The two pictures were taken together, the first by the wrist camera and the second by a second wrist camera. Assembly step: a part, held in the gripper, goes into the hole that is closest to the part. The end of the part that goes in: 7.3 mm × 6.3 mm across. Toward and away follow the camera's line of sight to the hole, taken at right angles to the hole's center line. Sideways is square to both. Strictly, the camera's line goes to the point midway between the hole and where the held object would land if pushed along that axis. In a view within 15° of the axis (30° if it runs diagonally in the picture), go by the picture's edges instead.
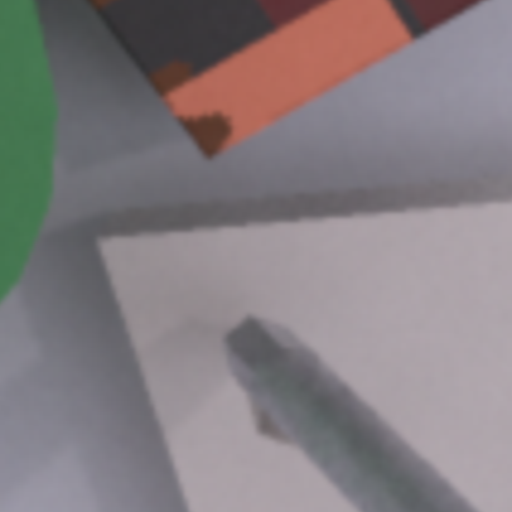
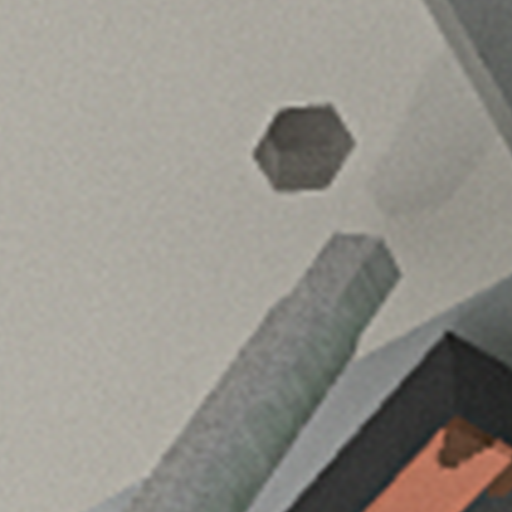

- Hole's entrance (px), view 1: (287, 411)
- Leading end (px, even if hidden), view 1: (258, 349)
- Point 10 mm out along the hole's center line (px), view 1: (282, 443)
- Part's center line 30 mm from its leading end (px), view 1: (369, 462)
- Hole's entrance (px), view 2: (303, 149)
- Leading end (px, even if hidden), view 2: (357, 268)
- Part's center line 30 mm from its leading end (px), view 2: (209, 477)
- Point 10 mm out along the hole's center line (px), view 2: (302, 199)
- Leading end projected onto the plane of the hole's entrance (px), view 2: (356, 232)
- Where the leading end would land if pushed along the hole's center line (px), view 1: (262, 330)

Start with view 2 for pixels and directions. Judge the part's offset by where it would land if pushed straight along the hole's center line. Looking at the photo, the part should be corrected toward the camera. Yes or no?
Yes

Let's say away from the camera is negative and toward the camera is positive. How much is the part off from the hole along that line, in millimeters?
-8 mm

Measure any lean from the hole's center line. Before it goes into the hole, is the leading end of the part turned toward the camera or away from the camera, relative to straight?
toward

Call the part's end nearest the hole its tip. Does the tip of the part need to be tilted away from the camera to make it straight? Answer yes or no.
yes

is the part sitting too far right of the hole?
yes

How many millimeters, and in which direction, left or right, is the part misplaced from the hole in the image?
4 mm, right

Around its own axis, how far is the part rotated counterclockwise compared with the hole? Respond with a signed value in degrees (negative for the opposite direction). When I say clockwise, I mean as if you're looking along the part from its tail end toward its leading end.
-1.8

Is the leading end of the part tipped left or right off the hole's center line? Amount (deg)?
Right, 20.1°

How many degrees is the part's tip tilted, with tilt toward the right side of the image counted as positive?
20.1°

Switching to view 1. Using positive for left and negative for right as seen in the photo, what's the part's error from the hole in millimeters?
+4 mm

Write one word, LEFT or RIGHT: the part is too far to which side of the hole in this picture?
LEFT
